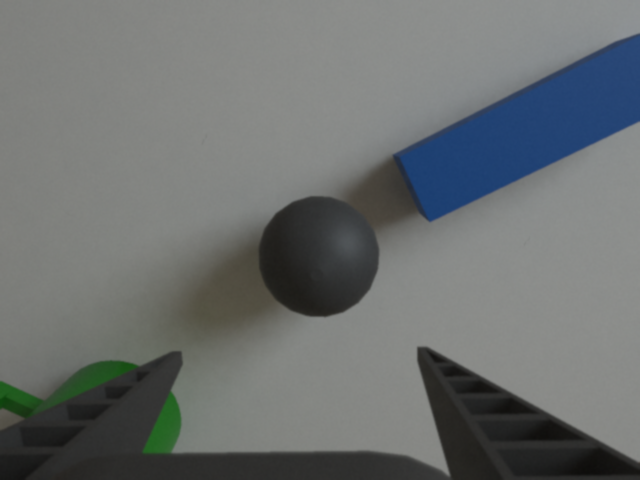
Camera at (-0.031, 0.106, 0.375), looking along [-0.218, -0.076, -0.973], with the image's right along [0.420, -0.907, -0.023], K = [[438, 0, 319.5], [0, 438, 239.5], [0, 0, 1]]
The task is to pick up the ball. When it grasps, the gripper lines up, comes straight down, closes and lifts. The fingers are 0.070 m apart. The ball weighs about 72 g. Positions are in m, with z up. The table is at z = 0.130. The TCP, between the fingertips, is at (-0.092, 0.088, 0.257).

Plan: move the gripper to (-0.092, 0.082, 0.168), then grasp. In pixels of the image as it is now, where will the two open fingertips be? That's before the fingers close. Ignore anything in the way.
(251, 274) and (392, 271)

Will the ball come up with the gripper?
Yes

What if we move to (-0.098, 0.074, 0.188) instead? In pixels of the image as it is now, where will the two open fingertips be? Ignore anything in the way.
(253, 306) and (407, 302)

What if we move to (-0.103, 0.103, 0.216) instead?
(170, 313) and (348, 309)

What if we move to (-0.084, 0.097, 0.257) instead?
(162, 322) and (401, 317)

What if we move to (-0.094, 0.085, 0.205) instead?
(226, 301) and (395, 298)

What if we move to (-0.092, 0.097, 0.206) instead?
(202, 287) and (373, 284)

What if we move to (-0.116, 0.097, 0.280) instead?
(87, 465) and (359, 462)

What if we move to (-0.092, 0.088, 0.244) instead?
(195, 337) and (409, 333)

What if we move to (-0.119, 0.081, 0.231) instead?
(196, 389) and (385, 386)
